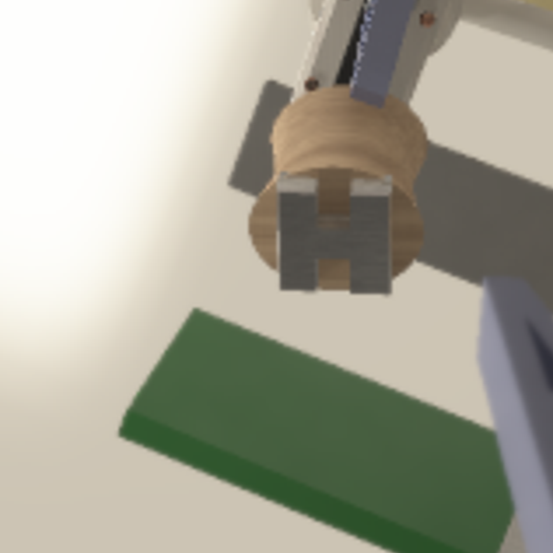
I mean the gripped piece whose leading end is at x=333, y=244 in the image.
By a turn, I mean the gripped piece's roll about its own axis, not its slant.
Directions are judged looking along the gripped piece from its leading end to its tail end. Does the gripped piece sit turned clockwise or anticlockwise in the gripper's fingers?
Anticlockwise
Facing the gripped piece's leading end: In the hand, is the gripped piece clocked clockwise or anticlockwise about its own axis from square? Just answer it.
Anticlockwise
